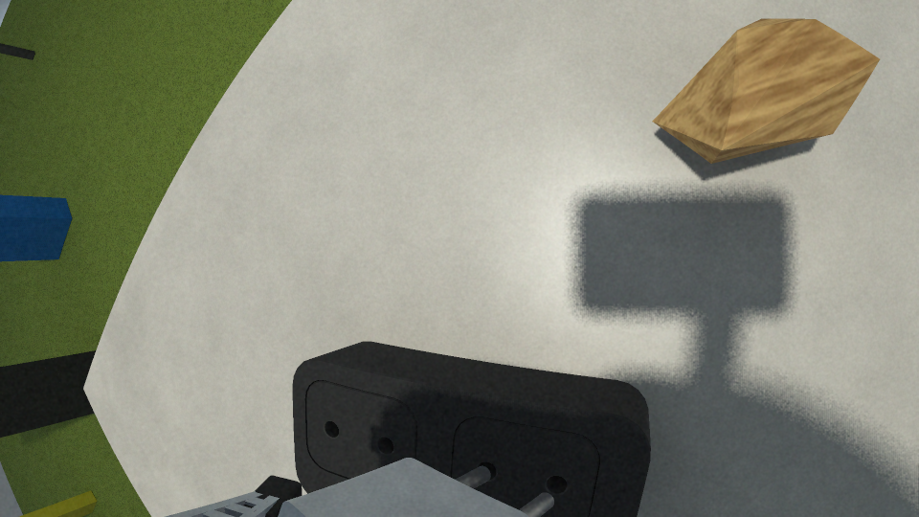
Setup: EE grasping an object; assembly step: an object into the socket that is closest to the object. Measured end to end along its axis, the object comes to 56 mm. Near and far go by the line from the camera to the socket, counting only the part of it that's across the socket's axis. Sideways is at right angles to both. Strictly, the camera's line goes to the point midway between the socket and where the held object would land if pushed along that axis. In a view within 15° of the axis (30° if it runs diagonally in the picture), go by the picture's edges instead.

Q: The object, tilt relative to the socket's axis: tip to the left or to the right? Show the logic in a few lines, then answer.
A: Tip at [515, 486]
10 mm back along its center line: [490, 501]
If it were straight, that would be at [504, 505]
The difference has a component of 13.8 px to the left
At about 4.26 px/mm, that's 13.8 / 4.26 = 3.2 mm
Its rear end leans asin(3.2 / 10) = 19° that way, so its tip points to the right
So: Right

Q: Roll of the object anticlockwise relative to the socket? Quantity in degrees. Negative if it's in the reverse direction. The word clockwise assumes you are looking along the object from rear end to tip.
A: -1

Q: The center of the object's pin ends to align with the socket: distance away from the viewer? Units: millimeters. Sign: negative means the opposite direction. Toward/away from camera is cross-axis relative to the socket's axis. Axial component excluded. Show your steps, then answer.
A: Tip at [515, 486], socket at [520, 478]
Gap along the axis ≈ 6.1 mm
Pushed straight in, it lands at [521, 475]
Its miss has a component of 3.2 px toward the viewer
Scale that way ≈ 3.25 px/mm
Offset = 3.2 / 3.25 = 1.0 mm
So: +1.0
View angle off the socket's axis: 31°
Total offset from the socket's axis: 1.1 mm
